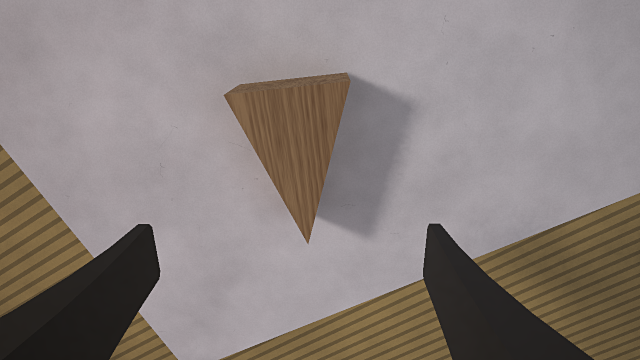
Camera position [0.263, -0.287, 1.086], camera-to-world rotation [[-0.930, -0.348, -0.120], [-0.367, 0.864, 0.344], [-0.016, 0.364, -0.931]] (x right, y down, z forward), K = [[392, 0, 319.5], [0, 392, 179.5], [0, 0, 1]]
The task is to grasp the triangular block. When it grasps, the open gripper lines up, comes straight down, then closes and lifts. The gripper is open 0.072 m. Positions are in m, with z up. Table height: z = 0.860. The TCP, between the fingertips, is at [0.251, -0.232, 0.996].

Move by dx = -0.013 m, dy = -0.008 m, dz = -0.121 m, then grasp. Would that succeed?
No

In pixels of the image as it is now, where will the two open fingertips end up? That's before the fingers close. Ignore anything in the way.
[271, 129] and [402, 128]

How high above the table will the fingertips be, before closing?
0.015 m
